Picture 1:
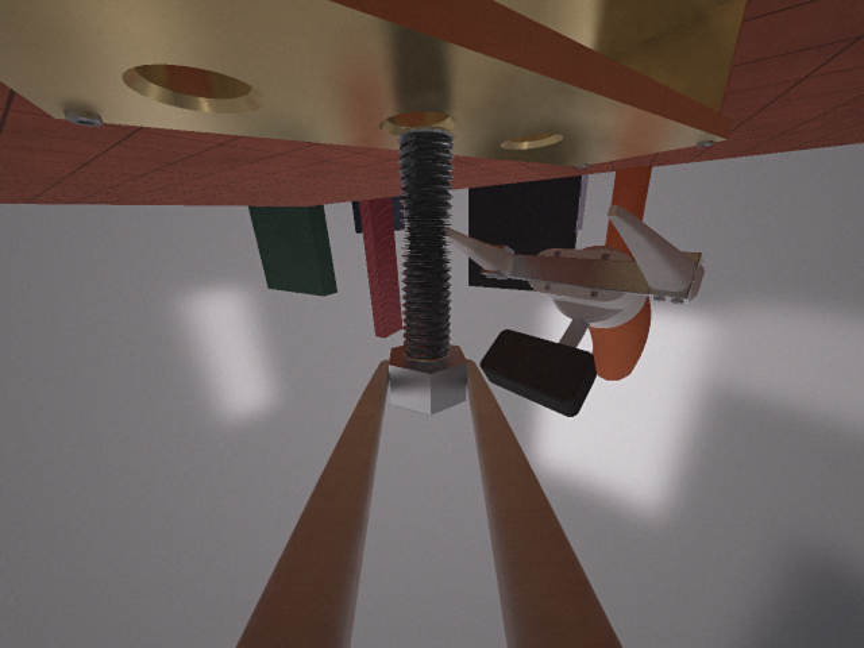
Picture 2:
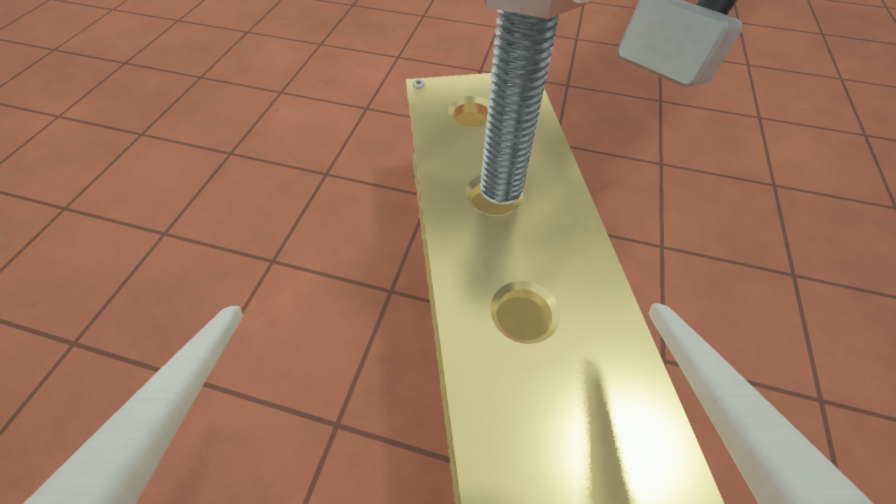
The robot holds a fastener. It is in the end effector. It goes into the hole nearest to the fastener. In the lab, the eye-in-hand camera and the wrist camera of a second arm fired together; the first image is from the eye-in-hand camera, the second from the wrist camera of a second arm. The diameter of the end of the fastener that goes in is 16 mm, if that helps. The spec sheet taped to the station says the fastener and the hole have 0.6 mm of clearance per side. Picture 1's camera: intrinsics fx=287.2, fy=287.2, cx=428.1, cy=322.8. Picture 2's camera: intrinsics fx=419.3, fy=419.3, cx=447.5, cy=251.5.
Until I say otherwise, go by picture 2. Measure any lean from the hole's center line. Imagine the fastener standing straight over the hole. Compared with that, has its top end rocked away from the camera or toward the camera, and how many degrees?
Away from the camera, 4 degrees.

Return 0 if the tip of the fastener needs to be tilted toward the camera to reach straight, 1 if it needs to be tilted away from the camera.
1

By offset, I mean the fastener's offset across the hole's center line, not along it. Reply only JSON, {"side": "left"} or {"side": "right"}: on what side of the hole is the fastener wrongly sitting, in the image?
{"side": "right"}
